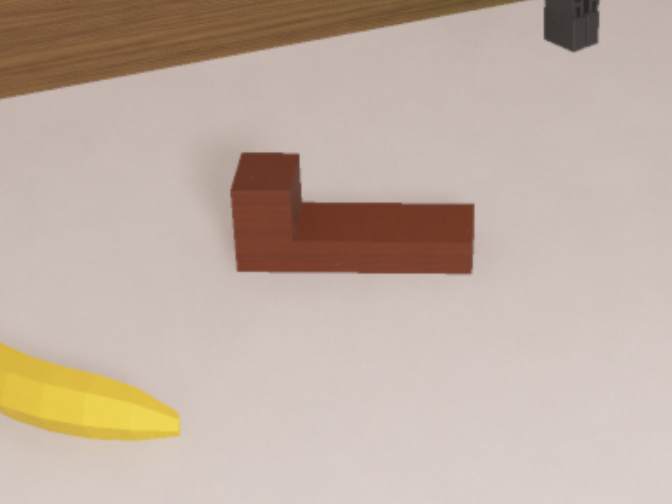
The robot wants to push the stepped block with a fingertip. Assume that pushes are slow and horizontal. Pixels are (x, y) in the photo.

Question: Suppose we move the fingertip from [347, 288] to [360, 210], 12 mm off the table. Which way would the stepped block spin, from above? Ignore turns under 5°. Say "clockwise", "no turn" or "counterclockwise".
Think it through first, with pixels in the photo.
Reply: In the photo, it goes mostly up.
The center of mass is at [332, 226].
The push's line passes right of the center of mass.
Pushing up, right of the center of mass, turns it counterclockwise.
Answer: counterclockwise
